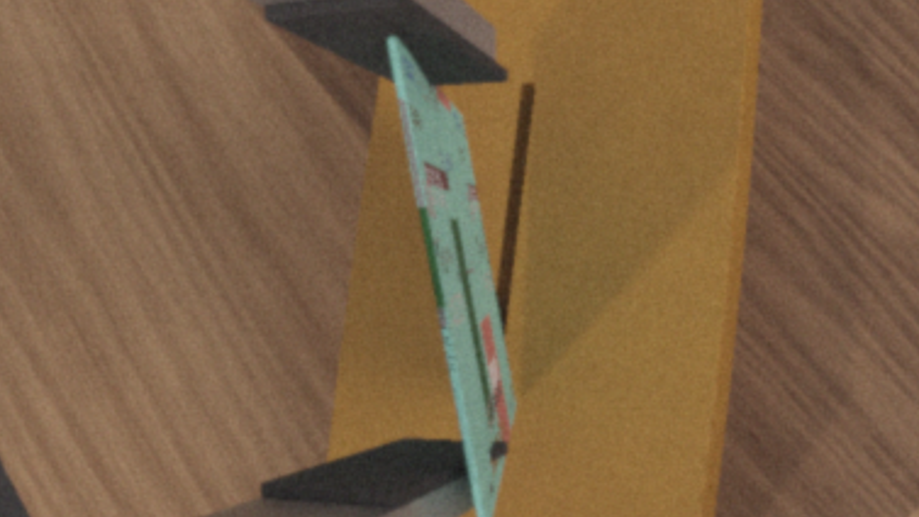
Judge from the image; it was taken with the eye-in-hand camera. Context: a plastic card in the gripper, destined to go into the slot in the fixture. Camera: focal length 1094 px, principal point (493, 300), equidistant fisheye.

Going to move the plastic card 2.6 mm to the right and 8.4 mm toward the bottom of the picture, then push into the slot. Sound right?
No. That move goes the wrong way. Swing the plastic card's back end 12.5° to the left and 11.3° toward the top of the picture, pivoting on its leading end. Twist it 16.0° clockwise, as seen from its back end. Move the plastic card 2.6 mm to the right and 8.4 mm toward the top of the picture. Then push it straight in.

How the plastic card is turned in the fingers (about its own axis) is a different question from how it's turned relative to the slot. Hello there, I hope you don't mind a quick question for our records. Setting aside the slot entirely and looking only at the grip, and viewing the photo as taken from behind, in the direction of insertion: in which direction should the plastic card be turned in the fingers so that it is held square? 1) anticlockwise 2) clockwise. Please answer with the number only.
2

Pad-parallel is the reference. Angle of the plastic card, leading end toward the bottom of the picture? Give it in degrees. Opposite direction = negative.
-3.9
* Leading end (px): (487, 261)
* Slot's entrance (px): (511, 223)
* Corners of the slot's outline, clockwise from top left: (521, 82), (535, 83), (500, 370), (486, 368)
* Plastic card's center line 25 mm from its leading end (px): (477, 266)
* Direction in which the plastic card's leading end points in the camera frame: [0.05, -0.07, 1.00]
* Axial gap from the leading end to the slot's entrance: 7.5 mm
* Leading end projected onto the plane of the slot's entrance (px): (498, 267)
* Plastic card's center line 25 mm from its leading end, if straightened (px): (443, 236)
